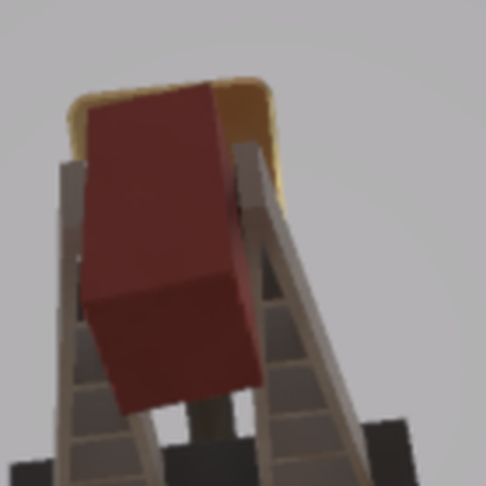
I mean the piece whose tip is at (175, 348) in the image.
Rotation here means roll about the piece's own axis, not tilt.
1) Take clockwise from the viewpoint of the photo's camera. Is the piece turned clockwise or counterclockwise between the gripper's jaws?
Counterclockwise
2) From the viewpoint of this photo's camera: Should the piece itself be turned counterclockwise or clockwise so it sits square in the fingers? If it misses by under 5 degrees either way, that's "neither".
Clockwise
